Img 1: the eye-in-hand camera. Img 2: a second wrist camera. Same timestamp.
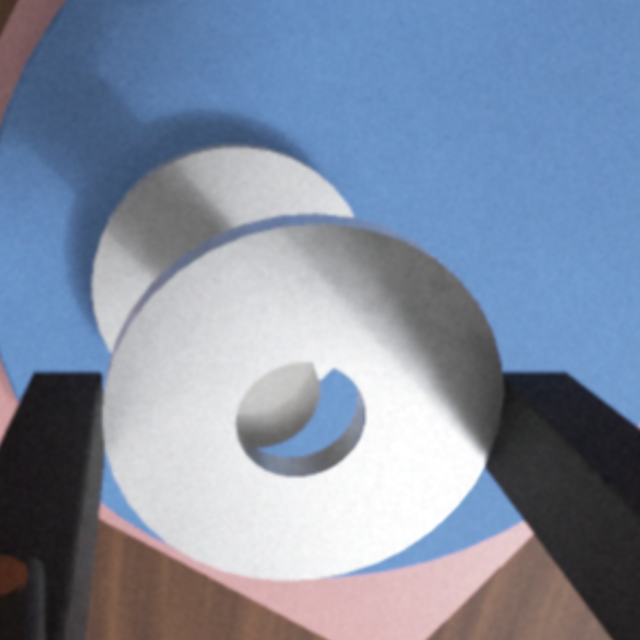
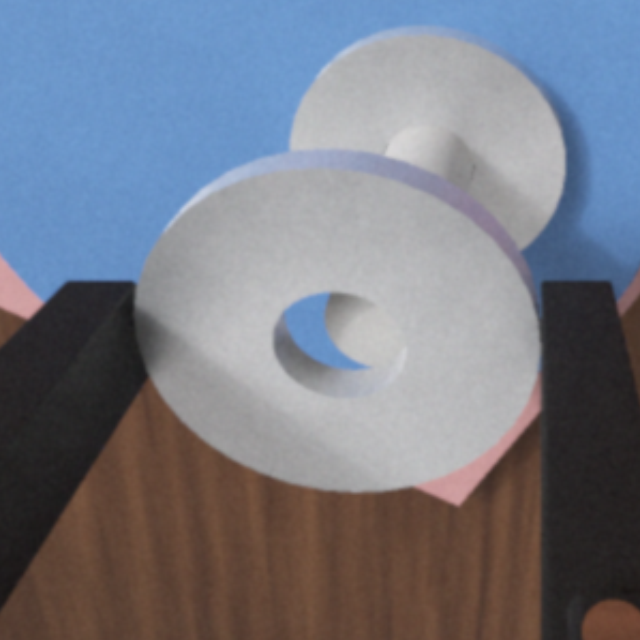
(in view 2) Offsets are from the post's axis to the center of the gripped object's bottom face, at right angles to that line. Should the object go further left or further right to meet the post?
right
